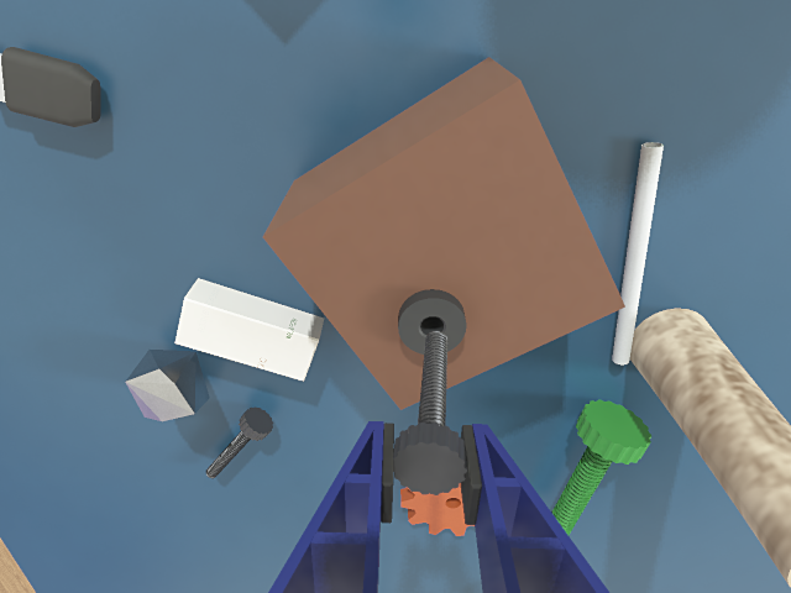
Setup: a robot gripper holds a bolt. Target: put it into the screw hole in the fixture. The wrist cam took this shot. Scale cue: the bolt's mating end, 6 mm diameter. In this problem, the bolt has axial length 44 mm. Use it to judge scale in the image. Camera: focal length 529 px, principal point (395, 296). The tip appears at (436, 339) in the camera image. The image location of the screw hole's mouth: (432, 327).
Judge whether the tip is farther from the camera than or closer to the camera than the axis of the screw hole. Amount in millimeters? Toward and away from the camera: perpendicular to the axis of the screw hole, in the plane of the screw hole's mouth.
closer, 5.2 mm

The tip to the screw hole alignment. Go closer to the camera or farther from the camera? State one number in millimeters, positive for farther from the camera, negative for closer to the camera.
+5.2

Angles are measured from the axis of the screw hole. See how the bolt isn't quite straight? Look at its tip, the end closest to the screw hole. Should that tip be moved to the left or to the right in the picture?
Left

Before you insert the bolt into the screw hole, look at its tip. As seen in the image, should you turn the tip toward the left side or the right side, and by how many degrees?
The left side, 5 degrees

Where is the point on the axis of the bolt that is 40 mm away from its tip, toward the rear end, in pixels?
(429, 455)

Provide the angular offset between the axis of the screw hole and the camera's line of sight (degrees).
34°

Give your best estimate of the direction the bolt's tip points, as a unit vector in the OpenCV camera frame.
[0.10, -0.50, 0.86]

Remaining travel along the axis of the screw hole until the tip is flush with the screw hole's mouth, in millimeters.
13.6 mm

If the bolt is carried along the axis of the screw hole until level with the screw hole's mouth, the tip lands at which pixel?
(433, 312)

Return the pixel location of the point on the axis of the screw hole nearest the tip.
(434, 355)

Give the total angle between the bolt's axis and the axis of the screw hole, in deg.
5°
